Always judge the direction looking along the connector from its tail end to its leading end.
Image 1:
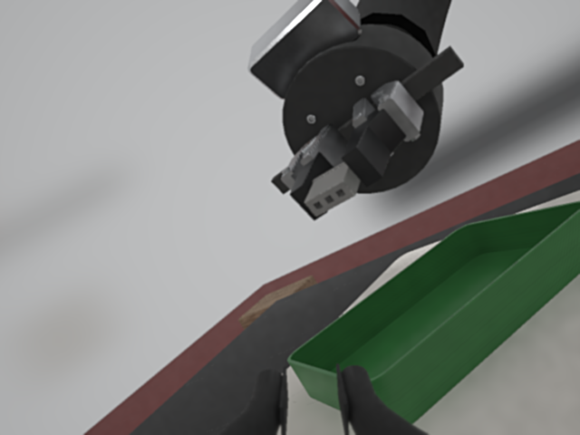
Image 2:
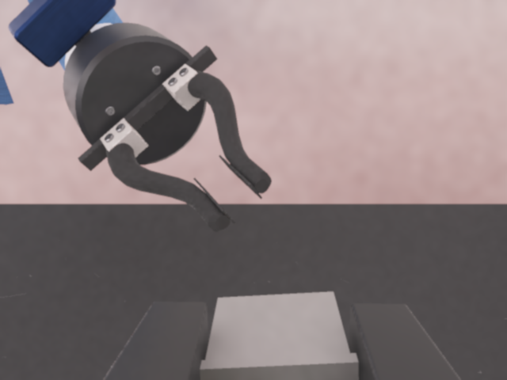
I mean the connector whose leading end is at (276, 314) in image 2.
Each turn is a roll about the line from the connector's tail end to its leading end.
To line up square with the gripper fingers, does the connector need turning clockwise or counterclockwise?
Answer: clockwise
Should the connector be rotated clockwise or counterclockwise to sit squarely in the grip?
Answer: clockwise
